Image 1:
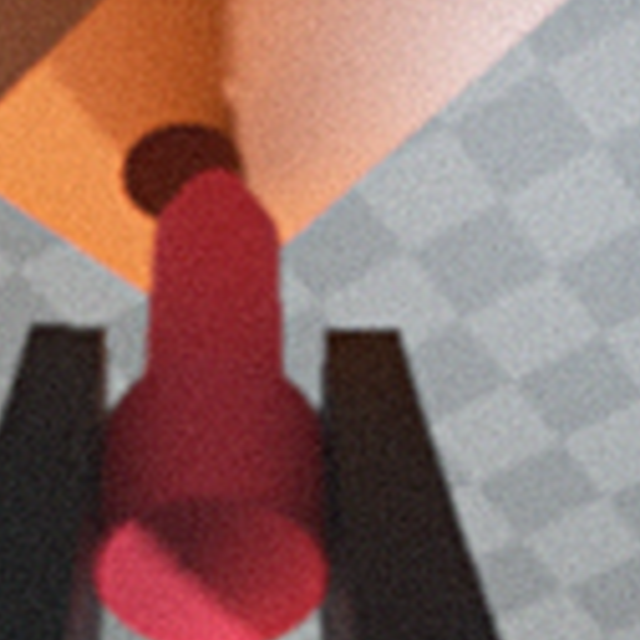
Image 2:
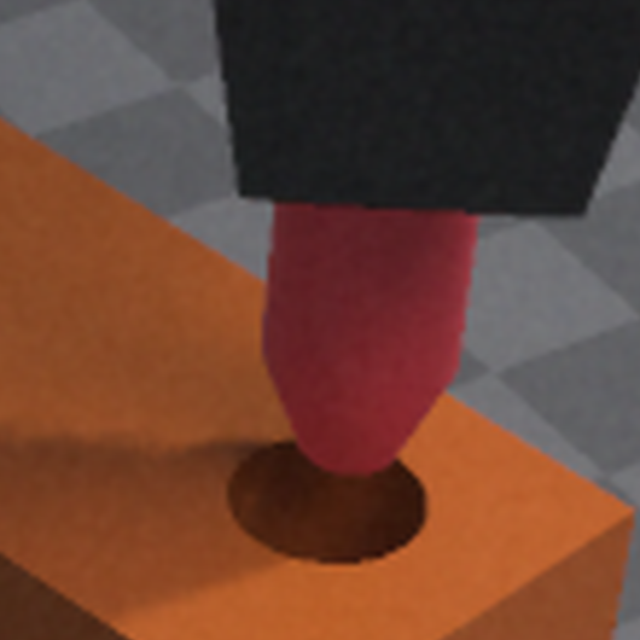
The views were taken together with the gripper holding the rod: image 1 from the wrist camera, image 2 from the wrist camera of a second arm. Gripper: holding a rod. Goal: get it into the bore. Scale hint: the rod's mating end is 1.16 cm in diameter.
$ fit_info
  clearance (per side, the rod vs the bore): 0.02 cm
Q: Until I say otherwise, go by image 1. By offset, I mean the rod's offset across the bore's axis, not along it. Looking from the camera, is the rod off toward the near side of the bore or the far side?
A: Far side
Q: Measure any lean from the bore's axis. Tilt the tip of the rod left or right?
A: Left
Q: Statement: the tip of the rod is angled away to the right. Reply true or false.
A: true
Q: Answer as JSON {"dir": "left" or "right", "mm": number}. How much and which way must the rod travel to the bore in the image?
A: {"dir": "left", "mm": 3.0}
